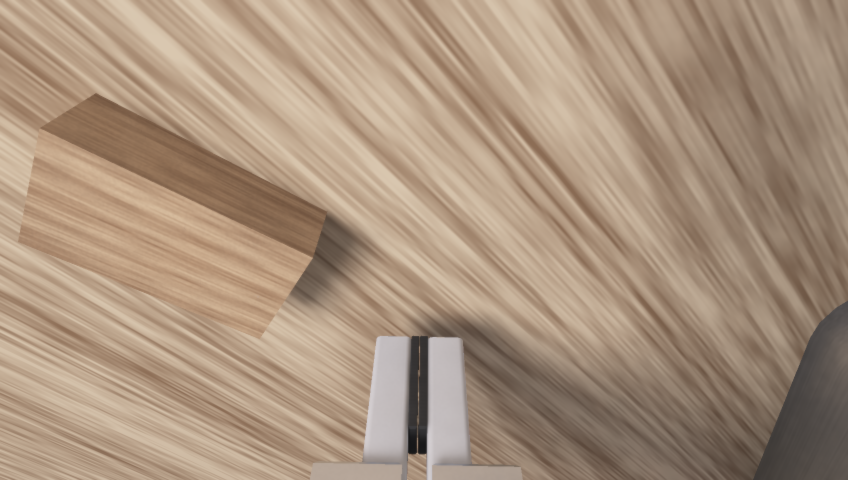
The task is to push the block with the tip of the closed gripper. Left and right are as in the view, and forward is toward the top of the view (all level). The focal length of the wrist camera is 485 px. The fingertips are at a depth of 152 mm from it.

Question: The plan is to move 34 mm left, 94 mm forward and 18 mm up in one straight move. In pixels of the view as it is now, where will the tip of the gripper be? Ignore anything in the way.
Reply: [213, 58]

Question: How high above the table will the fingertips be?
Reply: 35 mm

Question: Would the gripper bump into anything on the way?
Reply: No
